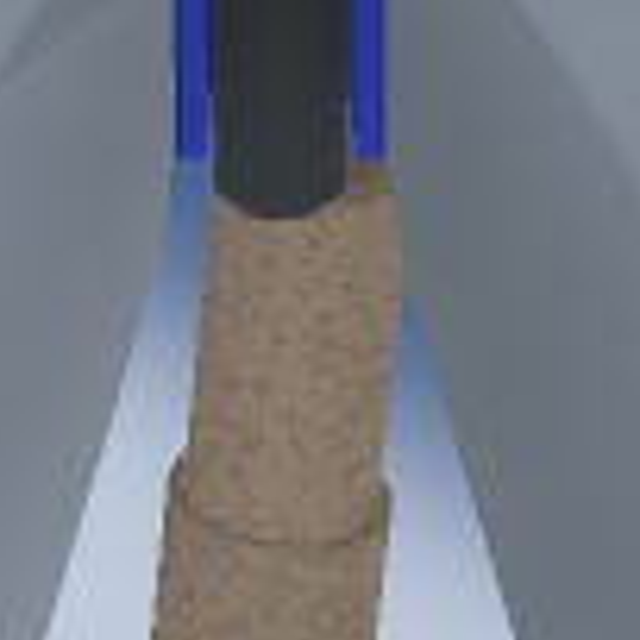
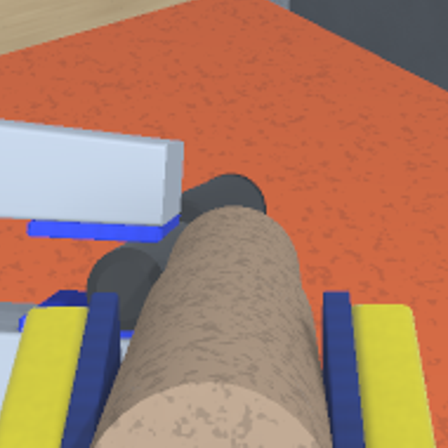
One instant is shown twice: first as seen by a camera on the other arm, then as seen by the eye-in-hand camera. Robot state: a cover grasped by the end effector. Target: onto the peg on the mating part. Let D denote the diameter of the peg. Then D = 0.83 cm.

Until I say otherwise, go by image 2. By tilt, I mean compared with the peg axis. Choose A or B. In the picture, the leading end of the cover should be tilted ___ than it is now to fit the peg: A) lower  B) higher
A
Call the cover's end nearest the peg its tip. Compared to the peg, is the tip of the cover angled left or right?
Left.
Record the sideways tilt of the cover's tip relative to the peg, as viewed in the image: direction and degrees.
Left, 4°
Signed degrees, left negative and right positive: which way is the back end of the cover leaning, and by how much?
+4°
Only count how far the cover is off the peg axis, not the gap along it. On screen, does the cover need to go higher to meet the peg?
No
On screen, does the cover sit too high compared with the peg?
Yes
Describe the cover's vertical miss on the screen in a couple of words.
Too far up
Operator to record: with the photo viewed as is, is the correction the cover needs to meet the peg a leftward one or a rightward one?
Leftward
